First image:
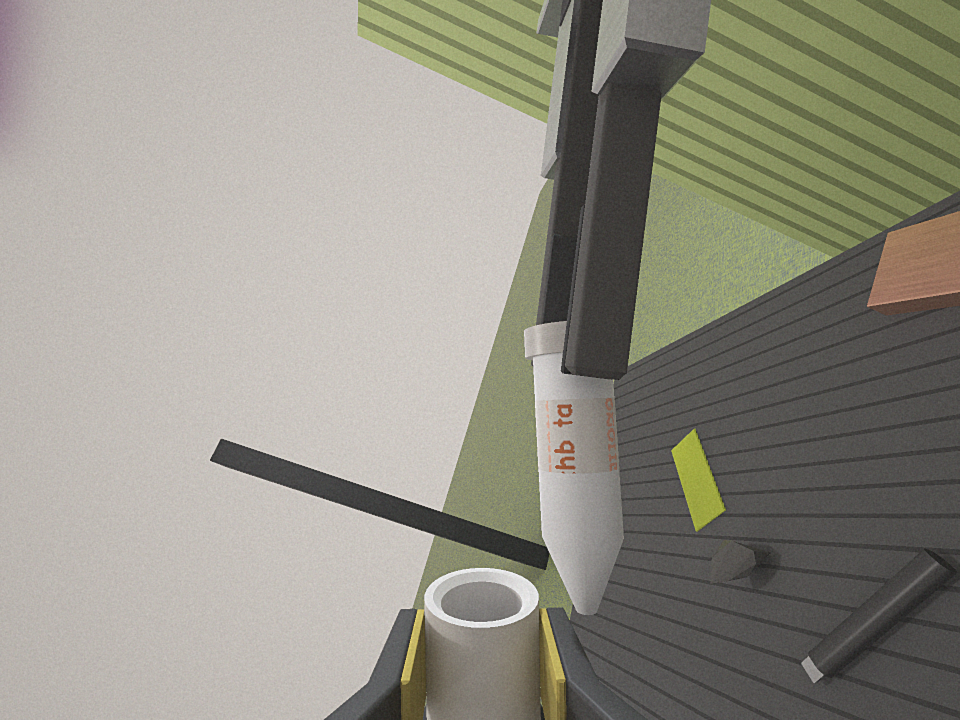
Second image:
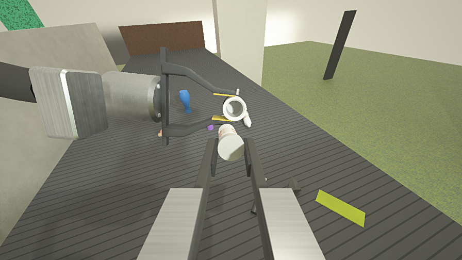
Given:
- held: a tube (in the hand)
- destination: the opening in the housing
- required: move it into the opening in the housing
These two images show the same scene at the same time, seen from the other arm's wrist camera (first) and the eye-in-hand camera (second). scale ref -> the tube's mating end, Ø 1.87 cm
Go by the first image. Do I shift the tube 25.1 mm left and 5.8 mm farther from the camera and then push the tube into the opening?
Not yet. Tilt the tube's tail end 6 degrees closer to the camera, pivoting on its tip. Then make that move, and guide it straight in.
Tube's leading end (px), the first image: x=586, y=610
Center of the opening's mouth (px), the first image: x=481, y=594
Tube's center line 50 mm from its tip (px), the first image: x=573, y=394
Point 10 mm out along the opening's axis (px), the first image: x=480, y=554
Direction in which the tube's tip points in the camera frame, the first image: [0.04, 0.99, -0.10]
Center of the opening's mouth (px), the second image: x=234, y=109
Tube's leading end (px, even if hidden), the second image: x=225, y=128
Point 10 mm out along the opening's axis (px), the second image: x=234, y=110
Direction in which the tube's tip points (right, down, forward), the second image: [-0.11, -0.26, 0.96]
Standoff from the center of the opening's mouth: 0.4 mm
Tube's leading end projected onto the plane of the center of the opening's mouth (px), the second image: x=225, y=128
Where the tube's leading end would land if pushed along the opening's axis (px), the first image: x=586, y=612
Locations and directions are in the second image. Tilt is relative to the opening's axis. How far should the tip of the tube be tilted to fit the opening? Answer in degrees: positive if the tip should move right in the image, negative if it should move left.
+6°
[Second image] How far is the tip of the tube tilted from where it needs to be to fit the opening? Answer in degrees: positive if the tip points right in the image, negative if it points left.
-6°
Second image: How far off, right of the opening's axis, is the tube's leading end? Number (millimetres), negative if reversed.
-11.0
